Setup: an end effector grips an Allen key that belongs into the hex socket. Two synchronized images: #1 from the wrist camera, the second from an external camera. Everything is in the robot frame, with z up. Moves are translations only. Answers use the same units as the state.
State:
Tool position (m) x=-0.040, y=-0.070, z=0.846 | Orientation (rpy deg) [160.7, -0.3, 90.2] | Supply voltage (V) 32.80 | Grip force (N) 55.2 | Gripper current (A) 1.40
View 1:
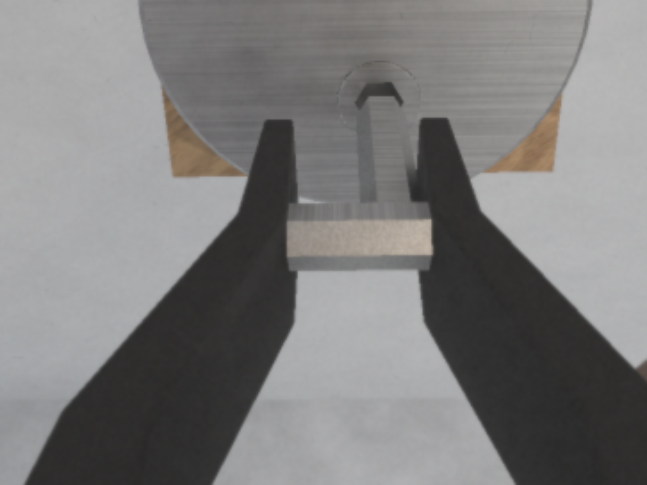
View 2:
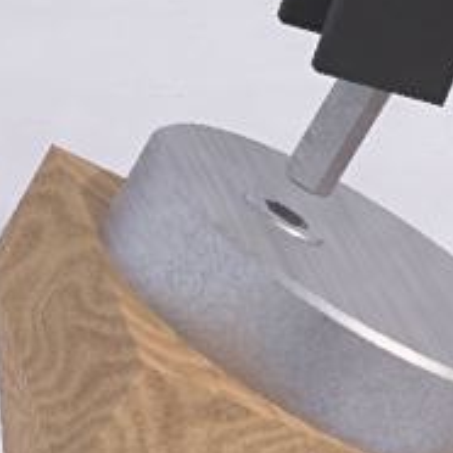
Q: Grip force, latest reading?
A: 55.2 N
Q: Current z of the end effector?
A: 0.846 m
